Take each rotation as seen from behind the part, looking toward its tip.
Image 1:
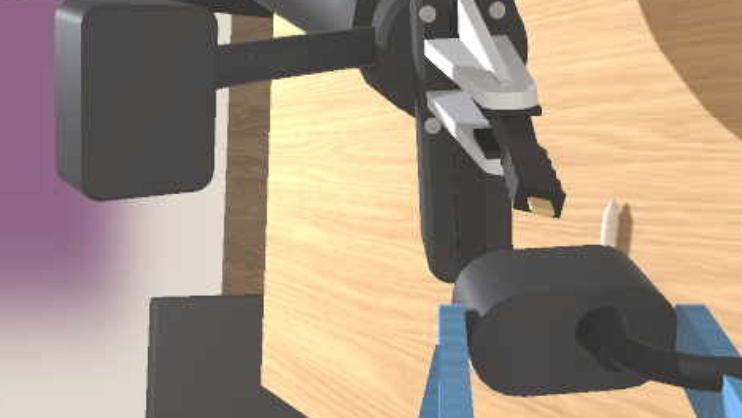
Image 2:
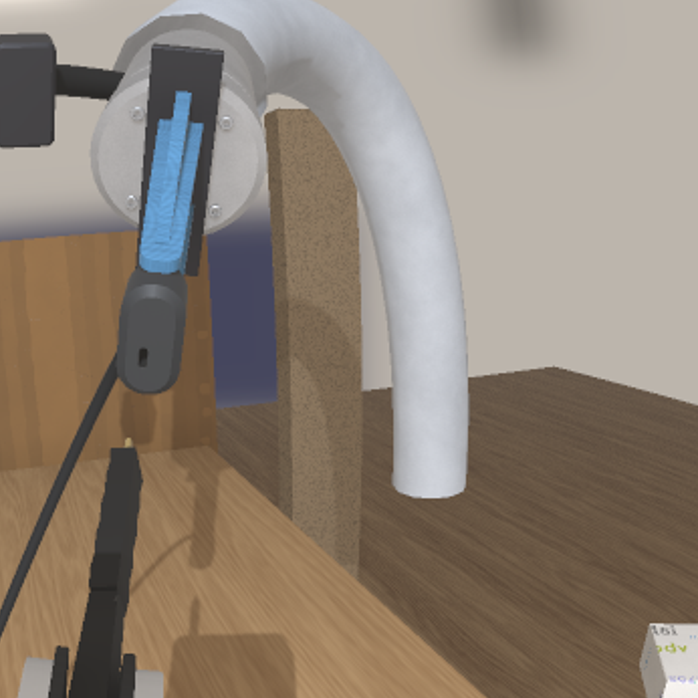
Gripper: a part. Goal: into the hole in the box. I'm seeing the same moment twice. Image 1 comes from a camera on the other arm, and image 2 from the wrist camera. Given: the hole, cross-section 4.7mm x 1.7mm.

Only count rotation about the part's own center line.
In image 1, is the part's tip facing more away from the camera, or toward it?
toward

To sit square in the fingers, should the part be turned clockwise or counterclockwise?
clockwise

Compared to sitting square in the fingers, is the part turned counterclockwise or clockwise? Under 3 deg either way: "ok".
counterclockwise
